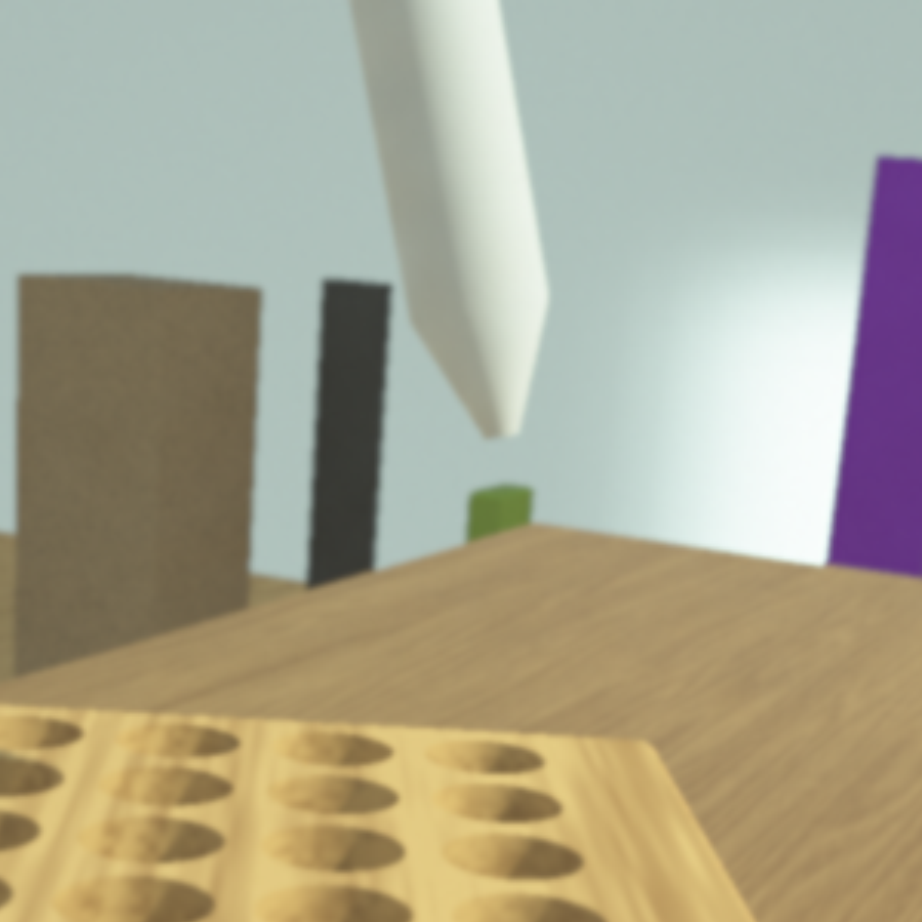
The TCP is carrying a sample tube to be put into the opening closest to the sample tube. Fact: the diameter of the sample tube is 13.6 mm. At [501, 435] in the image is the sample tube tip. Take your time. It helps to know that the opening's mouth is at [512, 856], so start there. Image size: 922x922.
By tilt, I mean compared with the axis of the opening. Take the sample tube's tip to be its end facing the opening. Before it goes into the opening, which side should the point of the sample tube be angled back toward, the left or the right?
It should be angled back toward the left.

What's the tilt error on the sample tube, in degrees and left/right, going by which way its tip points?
15° right

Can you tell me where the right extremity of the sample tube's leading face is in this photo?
[518, 432]

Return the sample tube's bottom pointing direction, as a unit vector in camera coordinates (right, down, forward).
[0.18, 0.95, 0.26]

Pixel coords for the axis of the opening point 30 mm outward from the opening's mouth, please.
[537, 573]

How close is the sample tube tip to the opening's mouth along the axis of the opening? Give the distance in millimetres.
43 mm

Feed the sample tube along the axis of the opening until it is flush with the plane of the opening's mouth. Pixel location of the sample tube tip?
[468, 852]

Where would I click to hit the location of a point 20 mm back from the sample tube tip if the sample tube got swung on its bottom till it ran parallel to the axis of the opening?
[518, 224]

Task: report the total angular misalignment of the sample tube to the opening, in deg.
15
